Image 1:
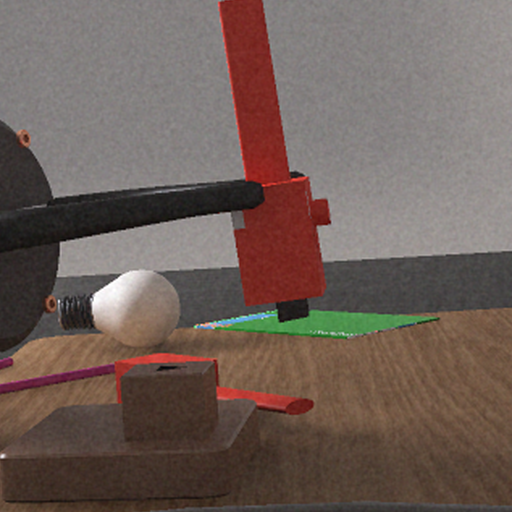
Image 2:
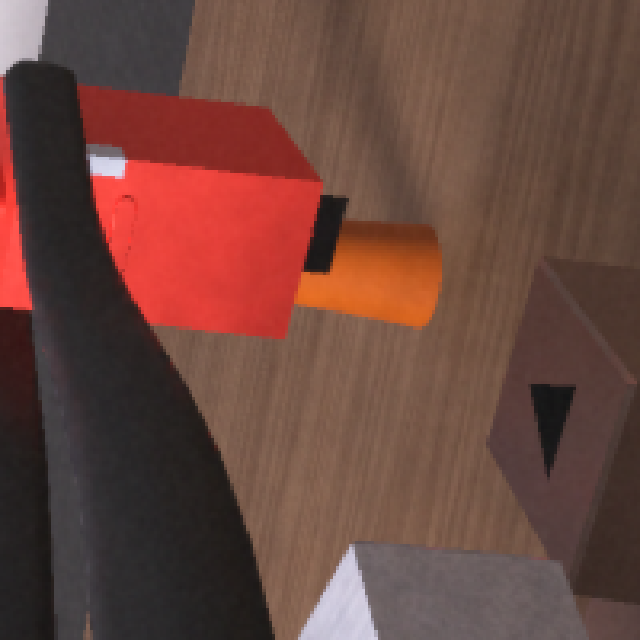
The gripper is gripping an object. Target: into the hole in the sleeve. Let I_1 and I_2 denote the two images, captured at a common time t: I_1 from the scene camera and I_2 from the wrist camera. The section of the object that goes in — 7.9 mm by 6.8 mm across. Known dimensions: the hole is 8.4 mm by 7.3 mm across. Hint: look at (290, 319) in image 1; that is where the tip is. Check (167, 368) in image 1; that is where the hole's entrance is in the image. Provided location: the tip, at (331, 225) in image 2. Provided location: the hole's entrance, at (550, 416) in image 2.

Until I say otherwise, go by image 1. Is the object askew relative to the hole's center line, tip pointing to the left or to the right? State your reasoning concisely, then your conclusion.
Tip at (290, 319)
50 mm back along its center line: (256, 103)
If it were straight, that would be at (273, 101)
The difference has a component of 17.3 px to the left
At about 4.36 px/mm, that's 17.3 / 4.36 = 4.0 mm
Its back end leans asin(4.0 / 50) = 5° that way, so its tip points to the right
=> Right
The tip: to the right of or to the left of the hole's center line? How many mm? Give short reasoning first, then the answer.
Tip at (290, 319), hole at (167, 368)
Gap along the axis ≈ 10.0 mm
Pushed straight in, it lands at (293, 362)
Its miss has a component of 125.8 px to the right
Scale that way ≈ 4.33 px/mm
Offset = 125.8 / 4.33 = 29.1 mm
=> 29.1 mm right
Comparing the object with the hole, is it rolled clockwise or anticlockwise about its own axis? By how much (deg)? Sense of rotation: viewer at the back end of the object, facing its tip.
1° anticlockwise
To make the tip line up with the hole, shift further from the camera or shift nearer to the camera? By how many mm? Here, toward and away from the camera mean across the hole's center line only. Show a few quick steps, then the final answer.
Image 1: tip at (290, 319), hole at (167, 368)
Image 2: tip at (331, 225), hole at (550, 416)
Let g be the gap along the axis, d the offset away from image 1's camera, and s the offset to the right in image 1
s ≈ 29.1 mm
In image 1 it looks 9.0 mm out along the axis: 0.99 g + 0.15 d - 0.01 s = 9.0
In image 2 it looks -14.7 mm across the axis (down is positive): 0.94 d - 0.35 s = -14.7
Solving: g = 10.1 mm, d = -4.8 mm
=> 4.8 mm further
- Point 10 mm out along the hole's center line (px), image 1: (164, 325)
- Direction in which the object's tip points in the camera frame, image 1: [0.15, 0.99, -0.02]
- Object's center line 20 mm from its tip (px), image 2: (119, 200)
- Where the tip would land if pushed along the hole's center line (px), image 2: (440, 239)
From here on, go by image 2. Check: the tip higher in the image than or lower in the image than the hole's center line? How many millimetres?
13.4 mm higher
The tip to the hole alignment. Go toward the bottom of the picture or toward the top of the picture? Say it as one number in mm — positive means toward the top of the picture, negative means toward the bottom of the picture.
-13.4
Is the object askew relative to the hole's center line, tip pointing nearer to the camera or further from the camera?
Further
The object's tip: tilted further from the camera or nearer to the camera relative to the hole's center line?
Further
